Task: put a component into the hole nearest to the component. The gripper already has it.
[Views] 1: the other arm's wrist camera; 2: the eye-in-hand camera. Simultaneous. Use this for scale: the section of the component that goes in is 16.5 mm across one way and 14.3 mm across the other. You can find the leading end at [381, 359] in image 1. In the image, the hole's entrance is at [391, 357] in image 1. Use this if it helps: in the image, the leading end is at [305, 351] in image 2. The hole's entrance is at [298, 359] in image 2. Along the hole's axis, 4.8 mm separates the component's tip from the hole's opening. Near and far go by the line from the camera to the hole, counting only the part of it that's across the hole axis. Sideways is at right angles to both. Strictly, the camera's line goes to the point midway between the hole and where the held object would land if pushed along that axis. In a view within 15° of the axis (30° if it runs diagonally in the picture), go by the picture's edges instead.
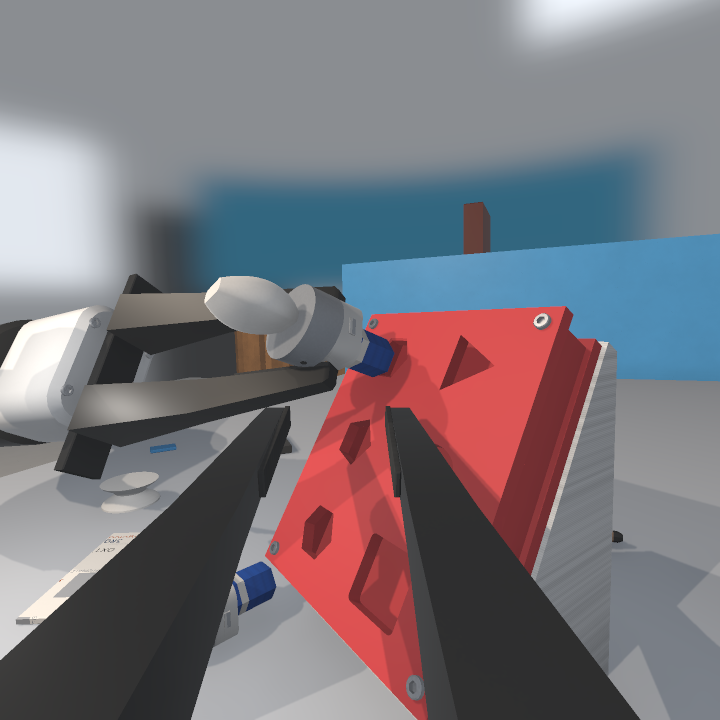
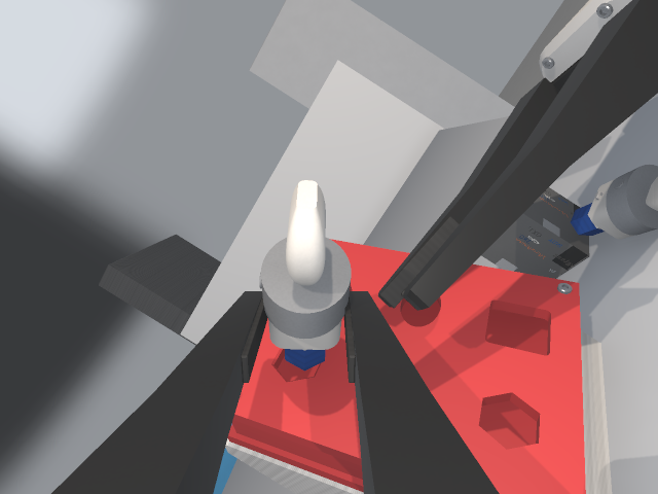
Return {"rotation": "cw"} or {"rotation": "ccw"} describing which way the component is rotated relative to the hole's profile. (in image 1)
{"rotation": "ccw"}
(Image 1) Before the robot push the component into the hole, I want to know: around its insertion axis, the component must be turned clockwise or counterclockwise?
Clockwise
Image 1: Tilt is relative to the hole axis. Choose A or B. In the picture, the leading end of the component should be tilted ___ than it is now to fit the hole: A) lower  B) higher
A
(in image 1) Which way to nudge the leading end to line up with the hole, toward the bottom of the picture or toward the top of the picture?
Up
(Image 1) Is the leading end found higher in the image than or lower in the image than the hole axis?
Lower
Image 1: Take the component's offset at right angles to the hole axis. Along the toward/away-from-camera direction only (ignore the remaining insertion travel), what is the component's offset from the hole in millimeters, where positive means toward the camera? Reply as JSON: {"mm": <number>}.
{"mm": 1.7}
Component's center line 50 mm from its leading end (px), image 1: [273, 315]
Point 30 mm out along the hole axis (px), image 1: [337, 321]
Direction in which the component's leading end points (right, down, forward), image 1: [0.77, 0.30, 0.56]
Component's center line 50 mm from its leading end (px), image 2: [306, 254]
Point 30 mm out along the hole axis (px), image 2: [285, 304]
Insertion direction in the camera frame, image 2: [0.10, 0.77, 0.64]
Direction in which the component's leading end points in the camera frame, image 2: [-0.04, 0.73, 0.68]
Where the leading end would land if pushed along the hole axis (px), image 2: [307, 359]
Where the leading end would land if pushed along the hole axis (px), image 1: [389, 364]
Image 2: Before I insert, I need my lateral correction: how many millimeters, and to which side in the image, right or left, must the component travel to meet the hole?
3.1 mm, left
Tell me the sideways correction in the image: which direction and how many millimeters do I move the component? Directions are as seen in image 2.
Left, 3.1 mm
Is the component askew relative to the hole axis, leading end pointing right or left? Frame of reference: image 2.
Left
